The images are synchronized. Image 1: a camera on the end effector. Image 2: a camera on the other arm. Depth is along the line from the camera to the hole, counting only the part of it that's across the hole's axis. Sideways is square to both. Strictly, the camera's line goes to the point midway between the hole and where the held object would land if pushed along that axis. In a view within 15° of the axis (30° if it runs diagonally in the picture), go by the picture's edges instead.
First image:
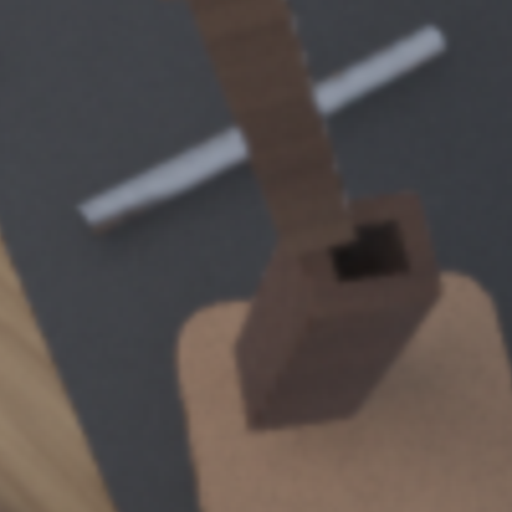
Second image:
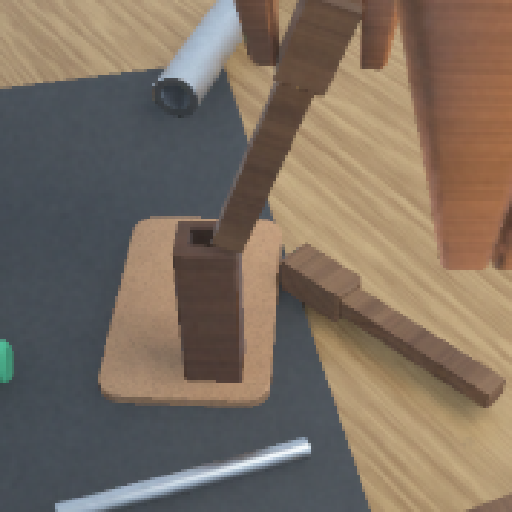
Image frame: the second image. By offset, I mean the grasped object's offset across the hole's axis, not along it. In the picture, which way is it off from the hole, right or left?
right

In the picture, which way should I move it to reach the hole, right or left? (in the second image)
left

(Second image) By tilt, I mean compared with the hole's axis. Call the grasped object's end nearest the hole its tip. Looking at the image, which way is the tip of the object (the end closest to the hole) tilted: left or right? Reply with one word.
left

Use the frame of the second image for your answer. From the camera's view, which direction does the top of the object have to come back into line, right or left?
Left

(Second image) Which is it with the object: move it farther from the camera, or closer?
Move it farther from the camera, 3.5 mm.

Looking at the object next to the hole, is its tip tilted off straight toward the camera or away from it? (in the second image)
Its tip is tilted off away from the camera.
